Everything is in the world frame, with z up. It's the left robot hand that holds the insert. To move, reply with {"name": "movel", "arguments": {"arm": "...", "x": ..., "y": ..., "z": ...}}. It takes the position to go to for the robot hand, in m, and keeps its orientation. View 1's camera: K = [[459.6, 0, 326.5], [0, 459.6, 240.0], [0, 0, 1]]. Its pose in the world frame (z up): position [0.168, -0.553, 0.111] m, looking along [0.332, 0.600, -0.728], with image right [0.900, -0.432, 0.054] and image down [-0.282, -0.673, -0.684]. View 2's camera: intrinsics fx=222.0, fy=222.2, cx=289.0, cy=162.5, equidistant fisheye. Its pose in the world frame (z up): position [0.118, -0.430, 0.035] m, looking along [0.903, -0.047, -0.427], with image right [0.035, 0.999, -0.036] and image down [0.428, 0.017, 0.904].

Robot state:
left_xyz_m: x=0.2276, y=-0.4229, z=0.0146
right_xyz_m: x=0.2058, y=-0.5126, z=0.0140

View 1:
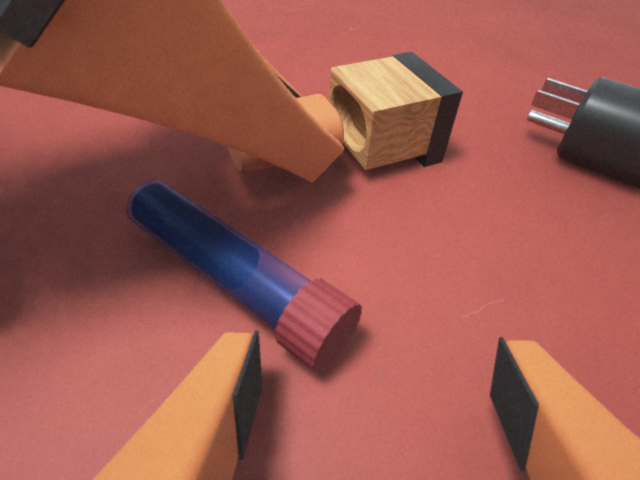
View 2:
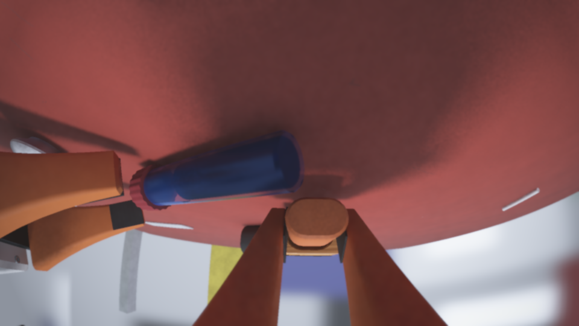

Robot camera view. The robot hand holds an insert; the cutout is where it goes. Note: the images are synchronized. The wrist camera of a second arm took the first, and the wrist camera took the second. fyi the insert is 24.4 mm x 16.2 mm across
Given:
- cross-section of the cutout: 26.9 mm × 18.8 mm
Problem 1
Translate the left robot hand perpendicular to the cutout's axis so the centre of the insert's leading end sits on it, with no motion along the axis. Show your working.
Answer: Now at x=0.2276, y=-0.4229, z=0.0146
Move by x=0.0000, y=-0.0003, z=-0.0001
x: 0.2276 + 0.0000 = 0.2276
y: -0.4229 - 0.0003 = -0.4232
z: 0.0146 - 0.0001 = 0.0145
=> {"name": "movel", "arguments": {"arm": "left", "x": 0.2276, "y": -0.4232, "z": 0.0145}}
